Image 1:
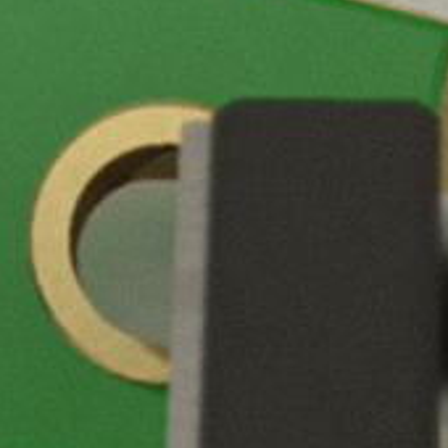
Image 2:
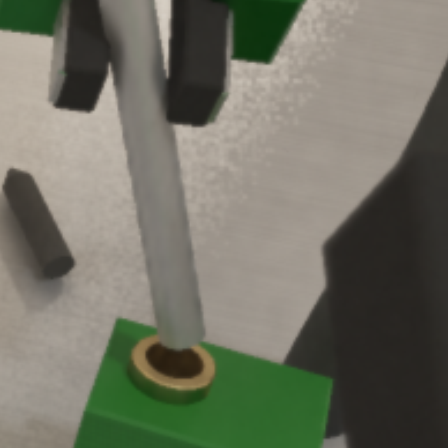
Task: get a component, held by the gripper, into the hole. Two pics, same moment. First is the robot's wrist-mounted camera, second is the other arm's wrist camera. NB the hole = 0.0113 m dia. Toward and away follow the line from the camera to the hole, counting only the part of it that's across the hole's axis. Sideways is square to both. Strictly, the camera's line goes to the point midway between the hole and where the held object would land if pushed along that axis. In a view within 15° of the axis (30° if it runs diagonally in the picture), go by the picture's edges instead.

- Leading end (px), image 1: [155, 260]
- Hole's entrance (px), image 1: [166, 242]
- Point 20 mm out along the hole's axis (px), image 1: [122, 252]
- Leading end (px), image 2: [182, 334]
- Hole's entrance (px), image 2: [174, 360]
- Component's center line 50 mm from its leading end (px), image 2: [145, 111]
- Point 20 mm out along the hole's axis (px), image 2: [202, 278]
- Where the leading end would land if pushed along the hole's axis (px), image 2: [174, 357]
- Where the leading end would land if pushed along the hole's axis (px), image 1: [166, 256]
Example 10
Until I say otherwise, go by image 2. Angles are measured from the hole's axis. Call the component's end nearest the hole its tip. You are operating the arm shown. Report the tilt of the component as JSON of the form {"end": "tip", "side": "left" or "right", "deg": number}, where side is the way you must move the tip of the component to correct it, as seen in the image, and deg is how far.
{"end": "tip", "side": "left", "deg": 21}
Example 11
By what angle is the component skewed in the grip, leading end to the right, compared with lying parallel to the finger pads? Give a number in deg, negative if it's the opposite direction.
22
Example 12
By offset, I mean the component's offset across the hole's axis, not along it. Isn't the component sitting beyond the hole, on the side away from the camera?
Yes
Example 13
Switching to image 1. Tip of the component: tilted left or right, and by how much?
Left by 22°
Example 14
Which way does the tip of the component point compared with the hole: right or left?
Left
